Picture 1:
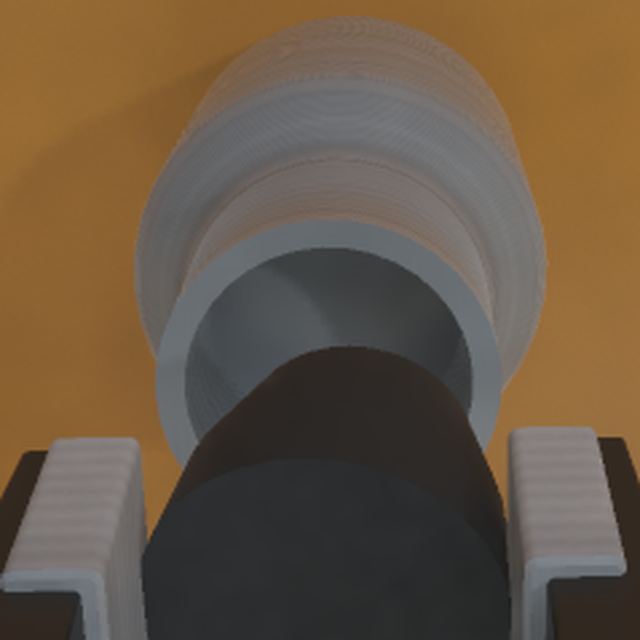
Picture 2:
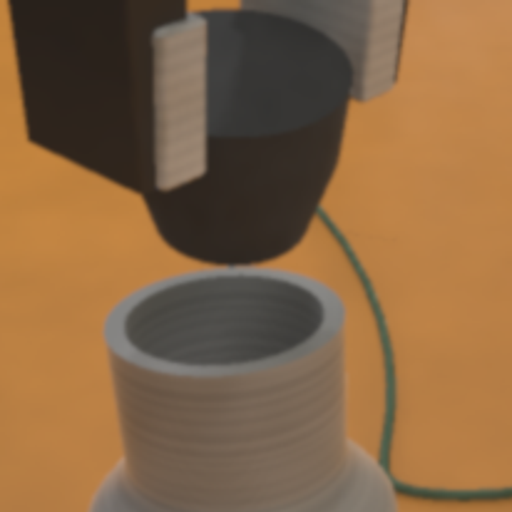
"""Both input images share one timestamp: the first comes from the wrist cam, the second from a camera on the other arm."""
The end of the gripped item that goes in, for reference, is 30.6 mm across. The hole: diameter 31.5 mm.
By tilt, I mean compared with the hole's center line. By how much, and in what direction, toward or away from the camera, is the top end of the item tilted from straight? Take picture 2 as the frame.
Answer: 14° toward the camera

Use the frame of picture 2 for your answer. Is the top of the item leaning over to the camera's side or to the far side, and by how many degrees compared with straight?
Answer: To the camera's side, 14 degrees.

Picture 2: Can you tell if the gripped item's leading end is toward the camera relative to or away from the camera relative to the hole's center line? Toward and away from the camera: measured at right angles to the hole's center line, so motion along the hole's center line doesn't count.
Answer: Away

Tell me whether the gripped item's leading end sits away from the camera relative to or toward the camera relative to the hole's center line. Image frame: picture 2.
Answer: Away
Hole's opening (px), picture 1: [329, 385]
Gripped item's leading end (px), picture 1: [357, 443]
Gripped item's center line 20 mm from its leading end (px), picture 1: [327, 589]
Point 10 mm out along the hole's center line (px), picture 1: [325, 424]
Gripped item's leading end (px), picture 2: [231, 218]
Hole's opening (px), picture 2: [224, 317]
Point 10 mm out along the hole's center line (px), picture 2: [218, 255]
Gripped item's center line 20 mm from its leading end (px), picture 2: [232, 88]
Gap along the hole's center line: 14.5 mm
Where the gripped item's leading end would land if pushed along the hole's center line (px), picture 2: [238, 309]
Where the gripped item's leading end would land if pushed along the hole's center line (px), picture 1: [360, 384]

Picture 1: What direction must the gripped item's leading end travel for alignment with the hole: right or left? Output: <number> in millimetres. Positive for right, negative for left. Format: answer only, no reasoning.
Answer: -3.4

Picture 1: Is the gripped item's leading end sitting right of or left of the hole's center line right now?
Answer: Right
